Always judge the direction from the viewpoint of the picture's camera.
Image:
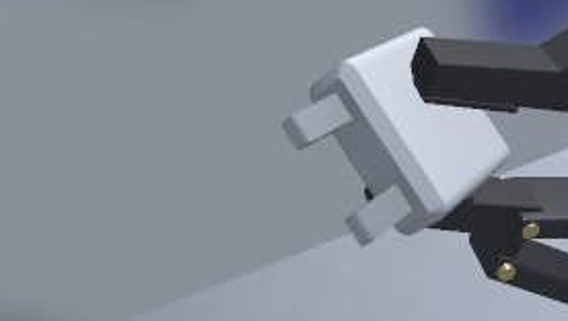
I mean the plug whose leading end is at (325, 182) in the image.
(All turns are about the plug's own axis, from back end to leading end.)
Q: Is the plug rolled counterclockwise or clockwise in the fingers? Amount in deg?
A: 30° clockwise
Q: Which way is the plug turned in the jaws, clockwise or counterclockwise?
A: clockwise
